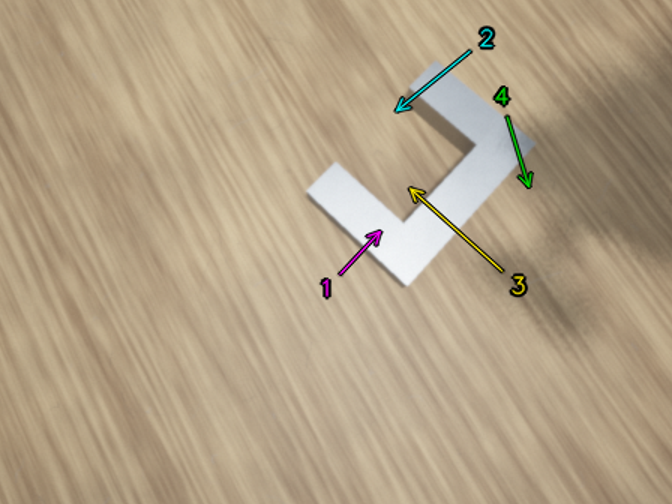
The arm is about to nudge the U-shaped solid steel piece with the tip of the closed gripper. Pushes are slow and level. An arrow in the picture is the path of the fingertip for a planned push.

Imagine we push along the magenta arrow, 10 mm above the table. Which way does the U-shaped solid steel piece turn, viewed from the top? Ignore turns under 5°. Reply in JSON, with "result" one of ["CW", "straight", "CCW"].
{"result": "straight"}
